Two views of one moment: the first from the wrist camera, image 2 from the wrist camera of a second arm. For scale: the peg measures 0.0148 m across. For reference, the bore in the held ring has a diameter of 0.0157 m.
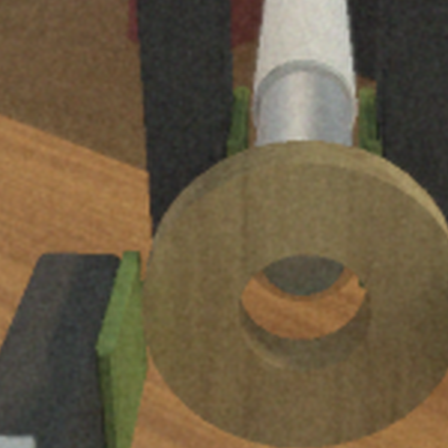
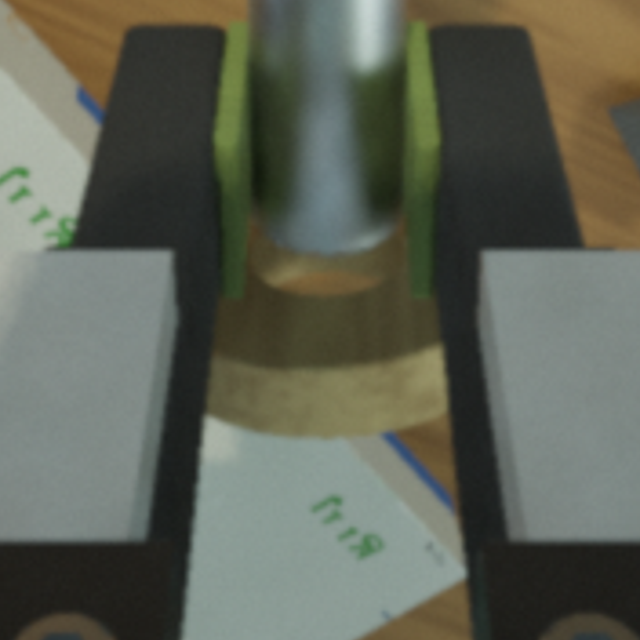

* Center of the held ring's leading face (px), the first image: (302, 284)
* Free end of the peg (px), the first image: (302, 257)
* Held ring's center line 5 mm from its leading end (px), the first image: (304, 304)
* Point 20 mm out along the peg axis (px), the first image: (301, 340)
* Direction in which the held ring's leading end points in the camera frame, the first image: [-0.03, -0.43, 0.90]
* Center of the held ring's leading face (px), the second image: (327, 250)
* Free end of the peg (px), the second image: (327, 228)
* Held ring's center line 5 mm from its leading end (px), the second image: (329, 293)
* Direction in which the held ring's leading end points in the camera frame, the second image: [-0.04, -0.93, -0.36]
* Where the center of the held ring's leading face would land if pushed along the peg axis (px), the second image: (327, 219)
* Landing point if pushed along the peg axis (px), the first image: (302, 270)
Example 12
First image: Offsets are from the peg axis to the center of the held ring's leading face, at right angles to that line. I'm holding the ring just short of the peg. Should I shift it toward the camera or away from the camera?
I should shift it toward the camera.
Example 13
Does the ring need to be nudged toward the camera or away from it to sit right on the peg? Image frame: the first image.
Toward it
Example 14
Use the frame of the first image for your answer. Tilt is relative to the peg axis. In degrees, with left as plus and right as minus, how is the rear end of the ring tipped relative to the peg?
-2°
